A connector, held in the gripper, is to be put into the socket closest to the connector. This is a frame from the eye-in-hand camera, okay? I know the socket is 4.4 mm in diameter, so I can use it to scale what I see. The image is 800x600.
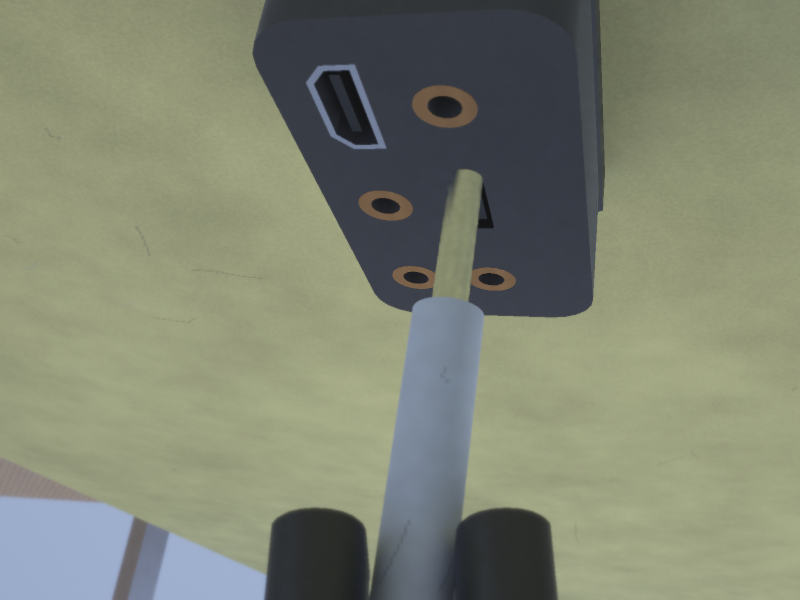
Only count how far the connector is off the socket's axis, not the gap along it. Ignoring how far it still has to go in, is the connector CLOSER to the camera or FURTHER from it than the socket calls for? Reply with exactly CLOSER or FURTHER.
CLOSER

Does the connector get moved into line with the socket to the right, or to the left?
left

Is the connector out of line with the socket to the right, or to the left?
right
